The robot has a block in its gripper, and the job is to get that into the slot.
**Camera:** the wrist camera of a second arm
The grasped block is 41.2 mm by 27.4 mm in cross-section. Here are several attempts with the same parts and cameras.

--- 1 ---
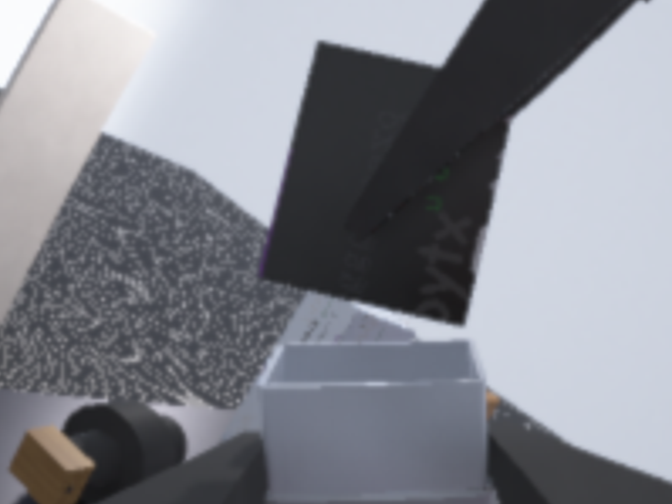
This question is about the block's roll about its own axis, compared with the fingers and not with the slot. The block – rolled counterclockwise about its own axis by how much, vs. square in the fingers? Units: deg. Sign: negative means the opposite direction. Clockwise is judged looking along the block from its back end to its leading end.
1

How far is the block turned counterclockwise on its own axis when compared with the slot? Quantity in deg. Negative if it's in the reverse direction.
-2

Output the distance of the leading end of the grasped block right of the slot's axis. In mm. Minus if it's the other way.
-1
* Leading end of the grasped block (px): [365, 300]
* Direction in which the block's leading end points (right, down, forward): [-0.23, 0.97, -0.12]

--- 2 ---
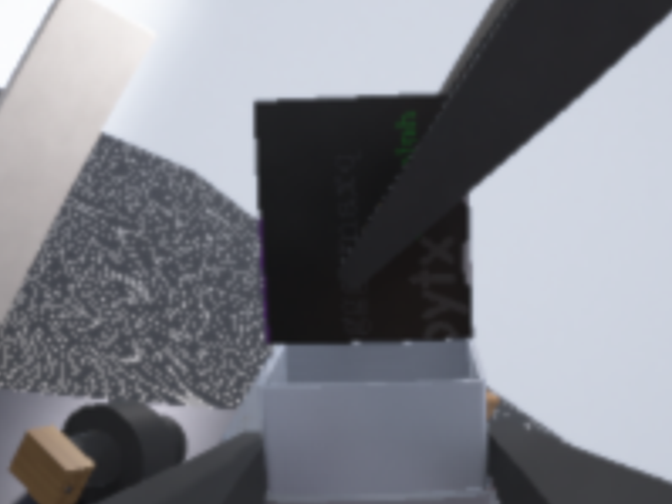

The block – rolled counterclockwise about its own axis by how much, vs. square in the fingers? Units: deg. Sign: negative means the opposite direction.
0

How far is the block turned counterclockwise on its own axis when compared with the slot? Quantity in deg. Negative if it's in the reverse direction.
0

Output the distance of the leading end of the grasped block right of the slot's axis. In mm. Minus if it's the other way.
0
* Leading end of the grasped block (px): [372, 327]
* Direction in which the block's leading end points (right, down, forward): [0.04, 1.00, 0.04]

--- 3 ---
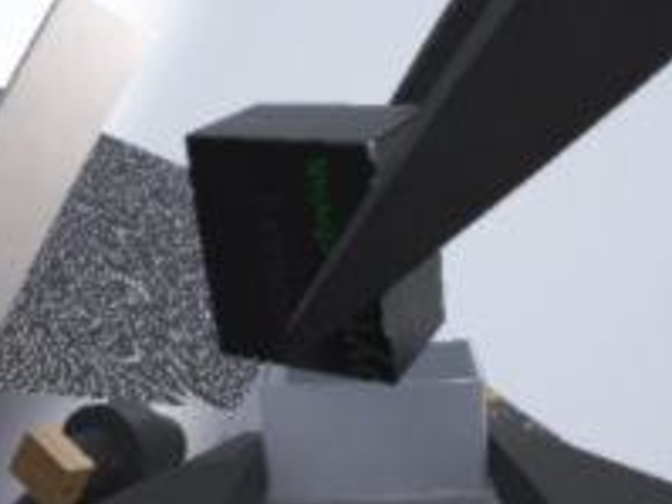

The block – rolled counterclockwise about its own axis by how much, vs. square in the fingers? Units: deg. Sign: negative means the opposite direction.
-24

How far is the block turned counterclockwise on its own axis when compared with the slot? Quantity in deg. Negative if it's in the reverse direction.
-24

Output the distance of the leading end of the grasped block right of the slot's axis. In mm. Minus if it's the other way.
-8
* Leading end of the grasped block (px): [333, 340]
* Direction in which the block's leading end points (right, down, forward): [0.07, 0.96, 0.27]

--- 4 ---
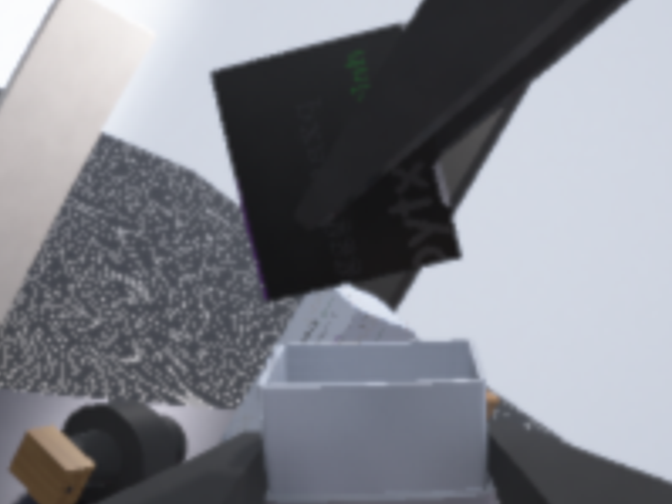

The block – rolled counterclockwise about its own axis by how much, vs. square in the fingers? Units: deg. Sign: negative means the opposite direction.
13

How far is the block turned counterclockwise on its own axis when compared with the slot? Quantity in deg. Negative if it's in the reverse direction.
-2

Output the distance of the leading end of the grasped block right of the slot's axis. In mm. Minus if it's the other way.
0
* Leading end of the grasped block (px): [368, 270]
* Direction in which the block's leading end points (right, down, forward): [0.23, 0.97, 0.02]

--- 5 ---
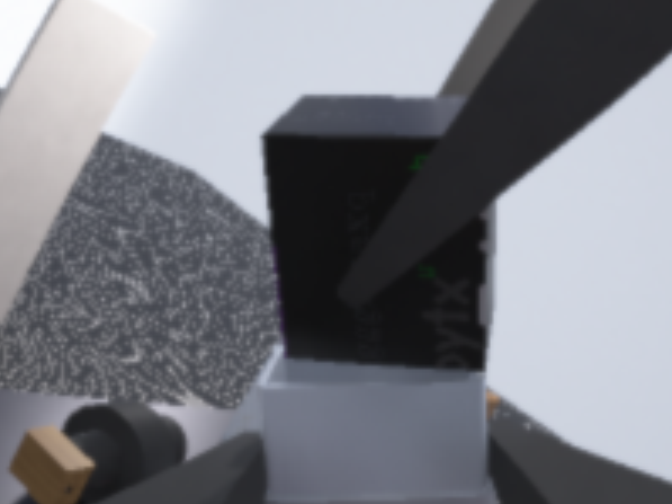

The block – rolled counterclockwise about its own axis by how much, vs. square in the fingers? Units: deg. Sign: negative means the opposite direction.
0

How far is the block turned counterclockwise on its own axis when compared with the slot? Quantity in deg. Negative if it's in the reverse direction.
-10

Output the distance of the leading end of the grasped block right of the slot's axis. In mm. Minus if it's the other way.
5
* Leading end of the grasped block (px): [394, 332]
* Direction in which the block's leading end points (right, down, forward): [0.03, 0.95, 0.32]

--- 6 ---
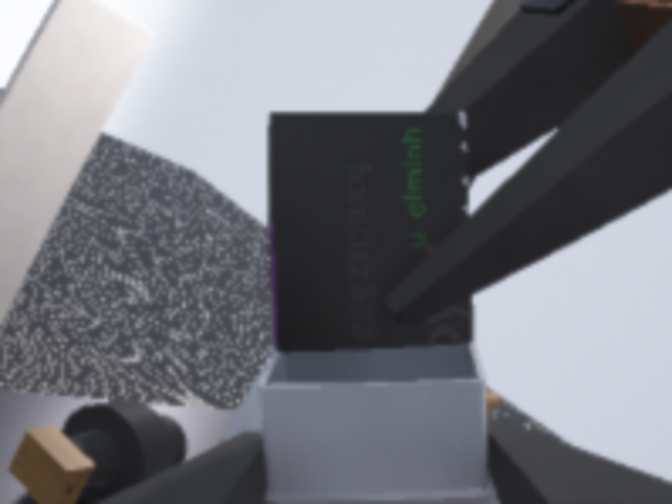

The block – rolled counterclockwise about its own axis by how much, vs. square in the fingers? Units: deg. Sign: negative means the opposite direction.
-21

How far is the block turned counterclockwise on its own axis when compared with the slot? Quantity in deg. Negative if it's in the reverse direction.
11

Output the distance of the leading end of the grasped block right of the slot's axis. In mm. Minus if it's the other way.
-1
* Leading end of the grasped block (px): [367, 343]
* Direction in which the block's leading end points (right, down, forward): [0.04, 0.99, -0.14]

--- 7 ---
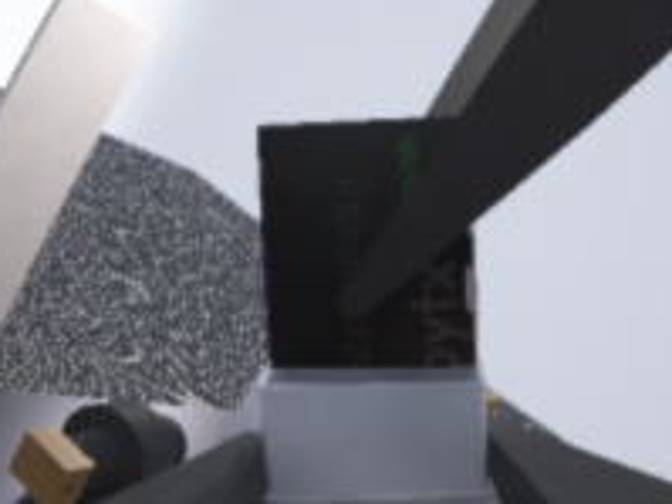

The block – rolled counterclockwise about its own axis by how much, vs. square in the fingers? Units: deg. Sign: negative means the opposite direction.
0

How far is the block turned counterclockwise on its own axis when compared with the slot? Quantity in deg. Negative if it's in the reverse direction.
-6

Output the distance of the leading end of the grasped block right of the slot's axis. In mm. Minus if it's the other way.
1
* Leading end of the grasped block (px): [380, 353]
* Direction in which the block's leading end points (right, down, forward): [0.04, 1.00, -0.01]

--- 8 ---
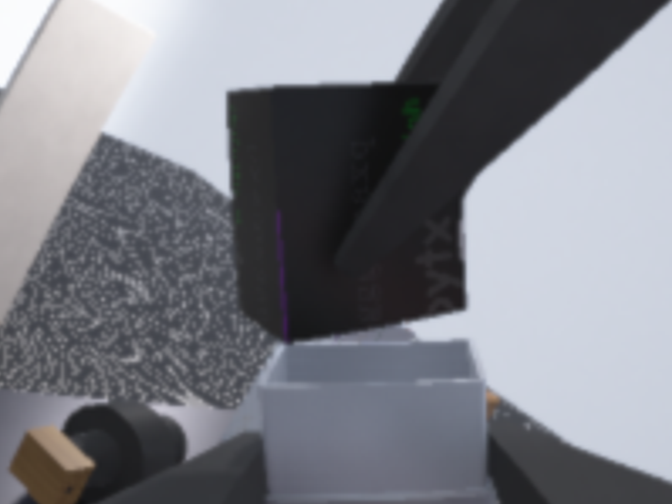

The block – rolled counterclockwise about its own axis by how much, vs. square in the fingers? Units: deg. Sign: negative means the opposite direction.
16

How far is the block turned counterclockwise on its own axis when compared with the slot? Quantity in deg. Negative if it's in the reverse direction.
30

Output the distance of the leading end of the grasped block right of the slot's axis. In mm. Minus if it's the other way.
-4
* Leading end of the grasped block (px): [351, 313]
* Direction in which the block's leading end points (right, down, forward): [0.04, 1.00, 0.07]
